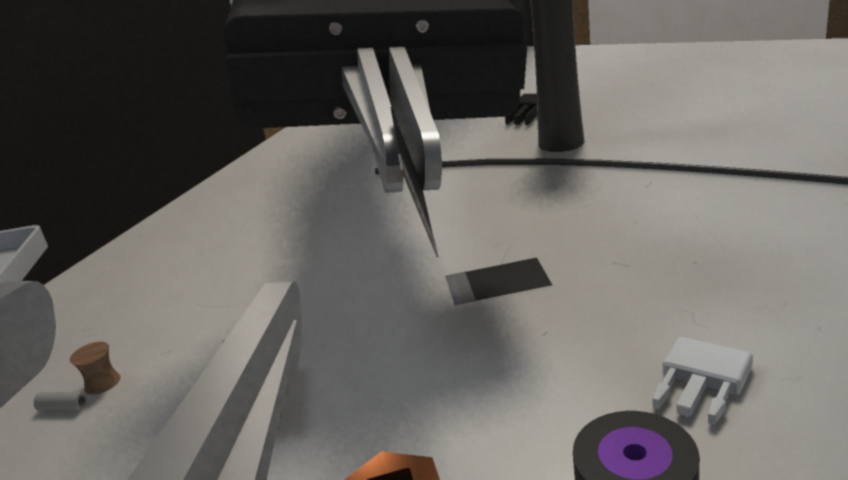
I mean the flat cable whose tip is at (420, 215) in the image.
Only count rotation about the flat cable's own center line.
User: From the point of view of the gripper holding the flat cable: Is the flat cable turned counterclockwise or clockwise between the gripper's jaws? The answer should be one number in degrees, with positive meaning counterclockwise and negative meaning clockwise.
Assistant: -20
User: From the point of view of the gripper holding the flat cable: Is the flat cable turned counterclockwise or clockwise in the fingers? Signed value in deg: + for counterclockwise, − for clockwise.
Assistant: -20
